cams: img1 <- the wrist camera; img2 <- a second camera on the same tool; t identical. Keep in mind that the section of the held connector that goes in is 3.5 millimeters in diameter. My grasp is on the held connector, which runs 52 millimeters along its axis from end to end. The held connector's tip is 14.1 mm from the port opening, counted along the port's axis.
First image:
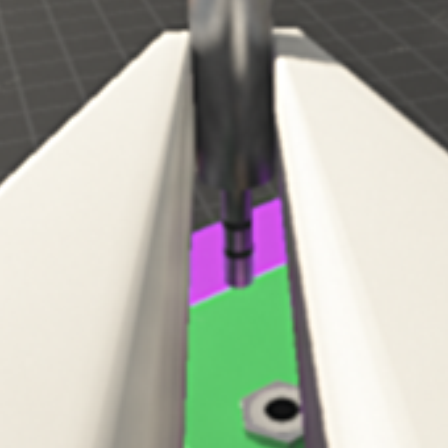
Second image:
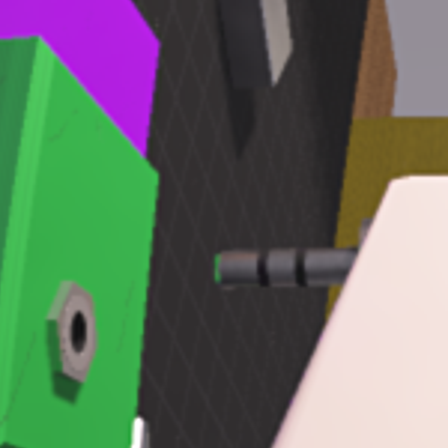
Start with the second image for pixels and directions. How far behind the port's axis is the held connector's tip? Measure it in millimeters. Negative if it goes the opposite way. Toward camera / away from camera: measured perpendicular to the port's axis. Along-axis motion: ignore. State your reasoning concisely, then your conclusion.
The second image: tip at [217, 269], port at [78, 332]
The first image: tip at [239, 284], port at [282, 409]
Let g be the gap along the axis, d the offset away from the second image's camera, and s the offset downward in the second image
s ≈ -6.1 mm
In the second image it looks 13.1 mm out along the axis: 0.92 g + 0.4 d + 0.01 s = 13.1
In the first image it looks -4.4 mm across the axis (right is positive): 0.63 d + 0.78 s = -4.4
Solving: g = 14.1 mm, d = 0.6 mm
=> 0.6
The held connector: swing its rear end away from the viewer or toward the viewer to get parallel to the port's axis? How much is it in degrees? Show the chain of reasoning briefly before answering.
Tip at [217, 269]
10 mm back along its center line: [322, 266]
If it were straight, that would be at [321, 268]
The difference has a component of 1.0 px away from the viewer
At about 2.23 px/mm, that's 1.0 / 2.23 = 0.4 mm
Its rear end leans asin(0.4 / 10) = 2° that way, so its tip points toward the viewer
=> Toward, 2°
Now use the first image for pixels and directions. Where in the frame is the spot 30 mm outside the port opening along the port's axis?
[274, 177]
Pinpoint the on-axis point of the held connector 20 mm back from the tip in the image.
[234, 121]
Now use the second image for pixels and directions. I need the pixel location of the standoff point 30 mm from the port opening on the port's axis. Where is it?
[383, 334]
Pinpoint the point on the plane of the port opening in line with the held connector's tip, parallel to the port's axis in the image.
[80, 270]
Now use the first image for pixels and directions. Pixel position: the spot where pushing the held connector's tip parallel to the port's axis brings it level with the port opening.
[244, 385]
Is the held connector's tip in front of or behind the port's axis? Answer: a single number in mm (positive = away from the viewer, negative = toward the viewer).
4.3
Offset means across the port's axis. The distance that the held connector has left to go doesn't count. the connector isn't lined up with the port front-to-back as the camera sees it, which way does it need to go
forward, toward the camera
